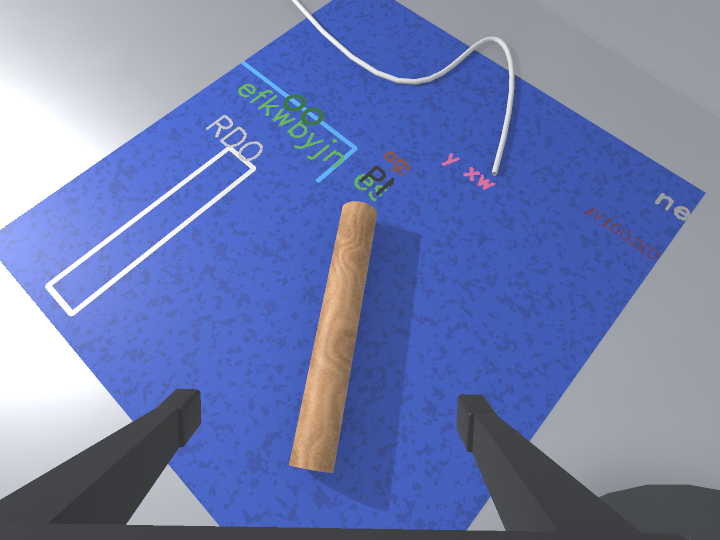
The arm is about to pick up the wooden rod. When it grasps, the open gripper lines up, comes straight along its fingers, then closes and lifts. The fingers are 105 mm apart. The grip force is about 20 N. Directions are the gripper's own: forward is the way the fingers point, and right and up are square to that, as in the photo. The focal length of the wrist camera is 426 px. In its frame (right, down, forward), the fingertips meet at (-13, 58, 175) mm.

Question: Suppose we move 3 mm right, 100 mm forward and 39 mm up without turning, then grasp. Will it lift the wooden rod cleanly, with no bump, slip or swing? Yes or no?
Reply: No

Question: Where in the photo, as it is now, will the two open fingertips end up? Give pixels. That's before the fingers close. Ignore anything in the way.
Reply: (261, 279) and (427, 282)

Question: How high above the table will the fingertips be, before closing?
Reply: 27 mm

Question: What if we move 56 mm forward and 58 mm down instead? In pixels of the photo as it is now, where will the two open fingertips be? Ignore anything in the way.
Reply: (240, 462) and (428, 465)

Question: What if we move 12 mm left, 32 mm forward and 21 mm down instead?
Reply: (200, 419) and (414, 423)

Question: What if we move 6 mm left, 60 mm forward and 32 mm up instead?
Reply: (228, 302) and (422, 306)

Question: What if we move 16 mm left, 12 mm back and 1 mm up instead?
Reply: (147, 419) and (422, 424)

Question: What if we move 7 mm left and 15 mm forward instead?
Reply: (198, 392) and (434, 396)

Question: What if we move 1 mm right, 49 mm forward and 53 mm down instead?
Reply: (239, 460) and (433, 464)

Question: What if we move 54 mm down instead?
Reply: (204, 528) and (450, 532)

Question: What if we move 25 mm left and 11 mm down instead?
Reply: (140, 432) and (394, 436)
